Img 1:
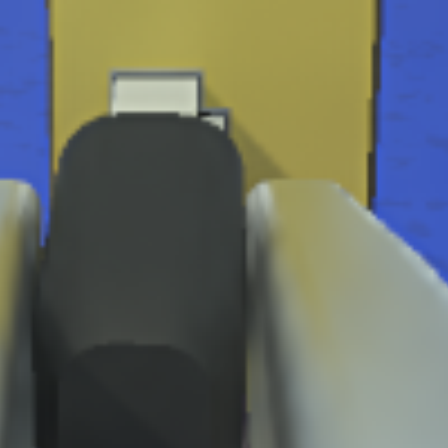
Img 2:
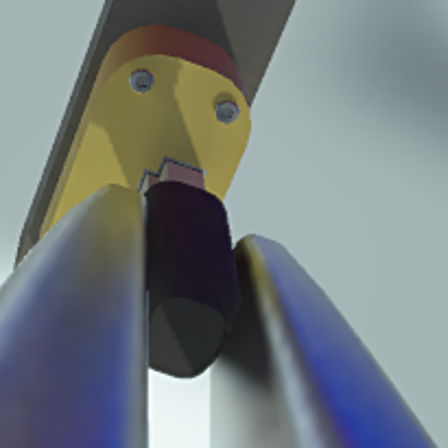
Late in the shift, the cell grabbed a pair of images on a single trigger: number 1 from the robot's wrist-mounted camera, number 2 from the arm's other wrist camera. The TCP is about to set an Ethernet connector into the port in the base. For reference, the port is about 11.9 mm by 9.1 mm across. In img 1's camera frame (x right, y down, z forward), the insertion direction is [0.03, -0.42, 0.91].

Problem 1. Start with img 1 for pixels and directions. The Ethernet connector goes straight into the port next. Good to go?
Yes. It's lined up and straight, so slide it straight in.
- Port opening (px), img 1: (156, 142)
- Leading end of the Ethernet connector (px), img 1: (156, 143)
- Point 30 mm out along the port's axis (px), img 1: (143, 295)
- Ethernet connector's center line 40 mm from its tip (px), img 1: (139, 358)
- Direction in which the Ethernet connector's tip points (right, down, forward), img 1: [0.03, -0.42, 0.91]
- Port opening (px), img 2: (172, 196)
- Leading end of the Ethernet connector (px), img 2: (172, 196)
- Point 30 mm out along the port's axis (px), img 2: (177, 273)
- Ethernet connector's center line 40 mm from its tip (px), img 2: (179, 305)
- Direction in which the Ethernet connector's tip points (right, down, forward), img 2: [-0.03, -0.43, 0.90]
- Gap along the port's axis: 0 mm
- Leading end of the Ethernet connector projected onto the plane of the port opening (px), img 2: (172, 195)
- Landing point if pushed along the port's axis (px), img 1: (156, 142)
